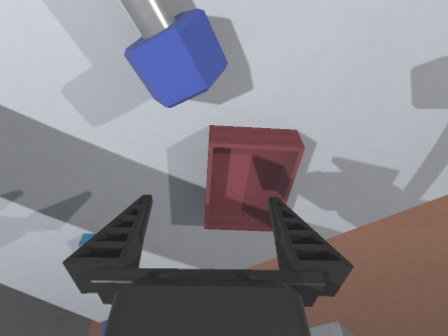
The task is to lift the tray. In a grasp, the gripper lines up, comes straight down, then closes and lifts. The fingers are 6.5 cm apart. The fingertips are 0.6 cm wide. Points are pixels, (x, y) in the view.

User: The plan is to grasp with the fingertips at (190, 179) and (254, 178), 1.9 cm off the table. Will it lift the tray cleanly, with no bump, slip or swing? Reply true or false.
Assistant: true
